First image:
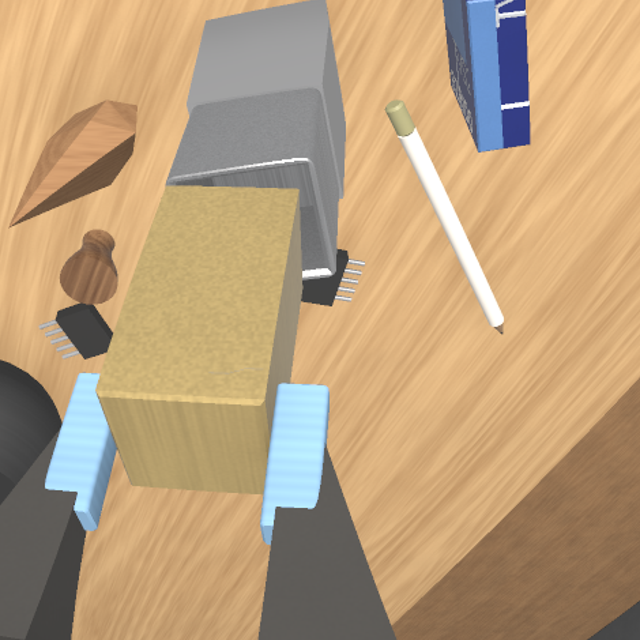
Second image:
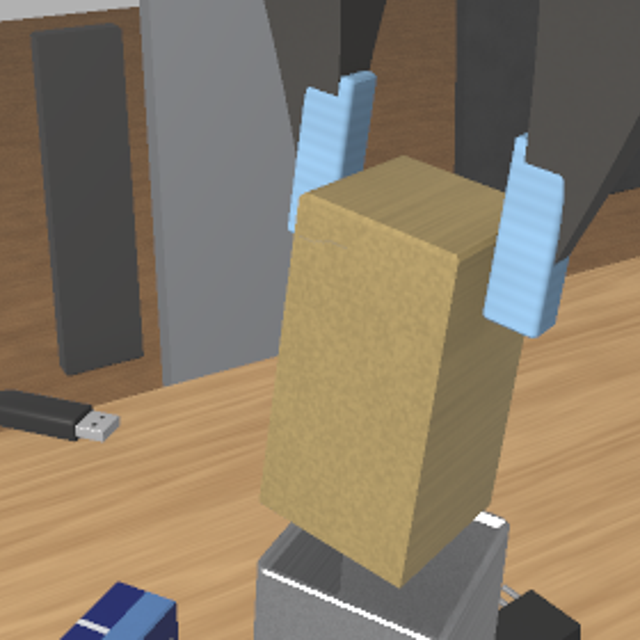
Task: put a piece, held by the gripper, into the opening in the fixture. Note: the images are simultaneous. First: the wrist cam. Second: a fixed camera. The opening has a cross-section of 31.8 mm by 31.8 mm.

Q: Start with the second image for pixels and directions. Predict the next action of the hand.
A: Swing the piece's back end 3.6° to the left, pivoting on its tip. Roll it 9.6° anticlockwise, as seen from its back end. Shift the piece 3 mm to the right and 8 mm away from the viewer. Then push it straight in.
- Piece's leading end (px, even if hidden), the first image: (237, 236)
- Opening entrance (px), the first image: (252, 229)
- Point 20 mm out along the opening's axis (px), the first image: (243, 282)
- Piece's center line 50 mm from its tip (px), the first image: (197, 411)
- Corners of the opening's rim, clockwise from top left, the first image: (174, 186), (304, 167), (326, 270), (208, 285)
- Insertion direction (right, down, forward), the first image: [-0.07, -0.70, 0.71]
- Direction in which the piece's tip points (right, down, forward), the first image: [-0.02, -0.73, 0.68]
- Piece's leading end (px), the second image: (376, 506)
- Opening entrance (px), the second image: (388, 541)
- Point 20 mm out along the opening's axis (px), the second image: (396, 449)
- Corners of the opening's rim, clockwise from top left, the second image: (349, 468), (497, 522), (434, 631), (270, 562)
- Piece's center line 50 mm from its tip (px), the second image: (419, 248)
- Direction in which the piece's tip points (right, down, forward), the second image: [-0.14, 0.95, 0.29]
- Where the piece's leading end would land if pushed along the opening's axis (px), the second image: (370, 569)
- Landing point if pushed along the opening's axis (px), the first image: (244, 203)
